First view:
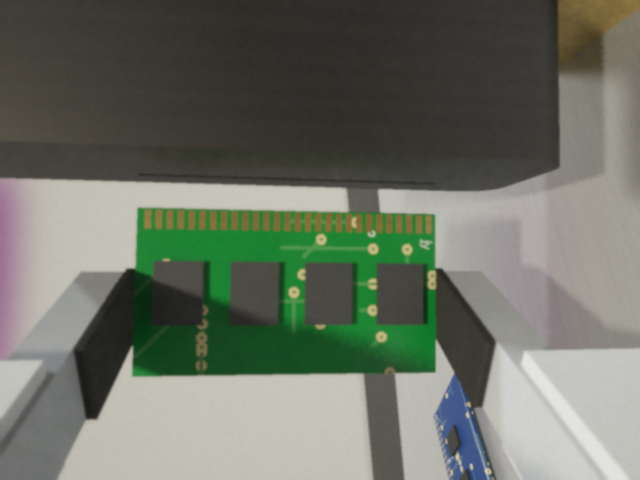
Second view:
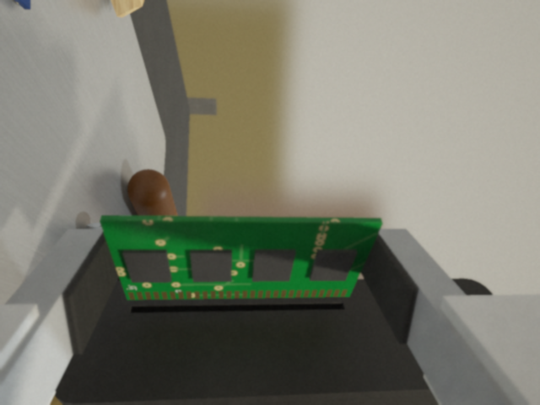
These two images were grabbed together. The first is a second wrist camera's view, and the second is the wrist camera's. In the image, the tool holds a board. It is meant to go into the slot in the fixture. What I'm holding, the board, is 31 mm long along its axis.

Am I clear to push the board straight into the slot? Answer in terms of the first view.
Yes. It's lined up and straight, so push it straight in.
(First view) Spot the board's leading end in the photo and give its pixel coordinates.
(290, 211)
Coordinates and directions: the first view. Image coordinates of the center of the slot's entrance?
(292, 179)
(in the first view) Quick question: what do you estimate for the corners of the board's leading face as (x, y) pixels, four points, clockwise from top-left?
(141, 207), (431, 213), (428, 214), (144, 208)
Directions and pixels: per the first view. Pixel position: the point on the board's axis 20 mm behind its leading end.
(289, 314)
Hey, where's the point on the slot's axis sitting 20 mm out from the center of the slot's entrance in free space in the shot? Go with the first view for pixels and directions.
(290, 282)
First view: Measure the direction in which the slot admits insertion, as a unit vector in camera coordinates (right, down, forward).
[0.01, -1.00, 0.05]
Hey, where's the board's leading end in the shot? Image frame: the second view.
(241, 295)
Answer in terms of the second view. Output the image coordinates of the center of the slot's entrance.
(240, 307)
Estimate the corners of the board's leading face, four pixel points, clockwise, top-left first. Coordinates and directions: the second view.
(131, 294), (345, 291), (346, 297), (130, 300)
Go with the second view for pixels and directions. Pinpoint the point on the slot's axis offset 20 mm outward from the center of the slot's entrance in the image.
(243, 266)
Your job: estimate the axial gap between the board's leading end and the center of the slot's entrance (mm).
6.2
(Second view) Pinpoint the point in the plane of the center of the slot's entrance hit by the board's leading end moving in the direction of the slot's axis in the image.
(241, 307)
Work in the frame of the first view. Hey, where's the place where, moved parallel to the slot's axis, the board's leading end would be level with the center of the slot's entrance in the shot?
(291, 179)
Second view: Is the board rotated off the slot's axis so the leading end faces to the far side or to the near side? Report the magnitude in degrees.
0°
